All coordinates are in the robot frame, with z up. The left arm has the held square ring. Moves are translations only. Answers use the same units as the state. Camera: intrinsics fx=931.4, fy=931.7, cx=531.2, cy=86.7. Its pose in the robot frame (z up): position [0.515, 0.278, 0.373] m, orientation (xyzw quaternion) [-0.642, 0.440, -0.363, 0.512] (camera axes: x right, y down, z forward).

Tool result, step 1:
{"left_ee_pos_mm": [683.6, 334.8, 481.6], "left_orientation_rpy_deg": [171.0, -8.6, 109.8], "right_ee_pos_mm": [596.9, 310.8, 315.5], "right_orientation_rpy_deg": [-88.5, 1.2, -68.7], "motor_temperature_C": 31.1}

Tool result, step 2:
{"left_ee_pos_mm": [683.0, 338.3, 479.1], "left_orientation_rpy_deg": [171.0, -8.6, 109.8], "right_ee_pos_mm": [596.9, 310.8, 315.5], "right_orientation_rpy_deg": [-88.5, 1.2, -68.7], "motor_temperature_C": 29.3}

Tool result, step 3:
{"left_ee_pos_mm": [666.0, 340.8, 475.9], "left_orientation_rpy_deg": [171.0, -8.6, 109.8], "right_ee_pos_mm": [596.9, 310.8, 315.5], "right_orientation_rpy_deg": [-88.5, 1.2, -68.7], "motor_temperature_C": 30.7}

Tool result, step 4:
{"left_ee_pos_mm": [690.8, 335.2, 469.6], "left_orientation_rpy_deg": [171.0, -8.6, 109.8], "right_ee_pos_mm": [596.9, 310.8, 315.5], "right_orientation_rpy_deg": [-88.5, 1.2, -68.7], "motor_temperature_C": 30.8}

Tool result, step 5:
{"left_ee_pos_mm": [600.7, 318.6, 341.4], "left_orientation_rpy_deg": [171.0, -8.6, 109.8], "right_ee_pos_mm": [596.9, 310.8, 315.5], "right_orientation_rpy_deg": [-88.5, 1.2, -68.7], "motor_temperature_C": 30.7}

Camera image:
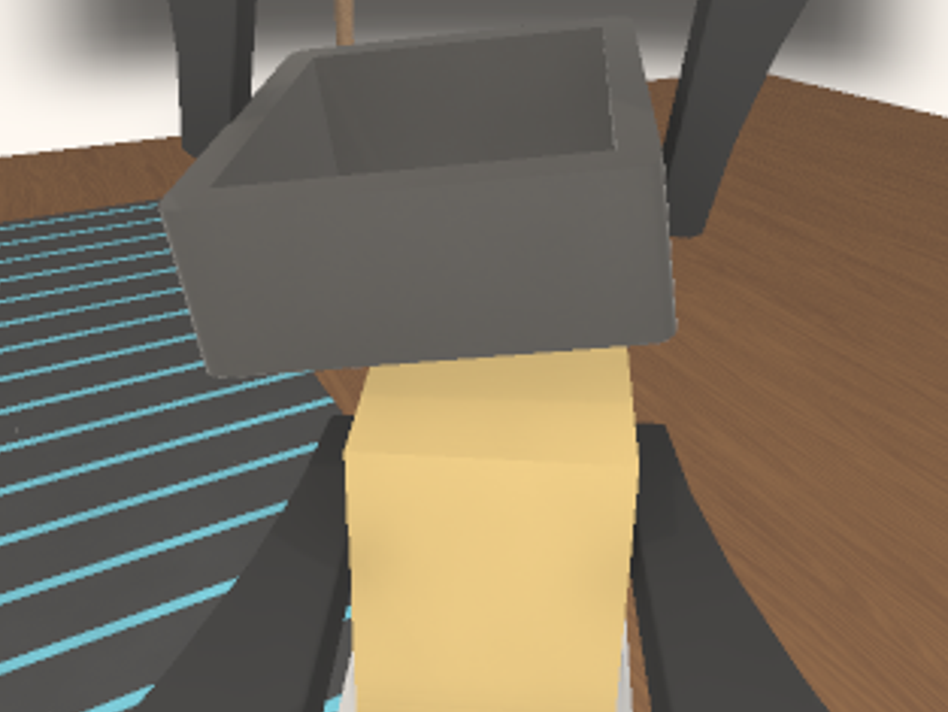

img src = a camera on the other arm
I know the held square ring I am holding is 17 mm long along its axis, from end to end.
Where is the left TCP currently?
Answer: [600.7, 318.6, 341.4]
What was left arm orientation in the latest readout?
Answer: [171.0, -8.6, 109.8]
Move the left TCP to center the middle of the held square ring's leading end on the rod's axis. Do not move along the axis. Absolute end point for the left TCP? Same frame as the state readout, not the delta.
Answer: [588.3, 308.8, 339.0]
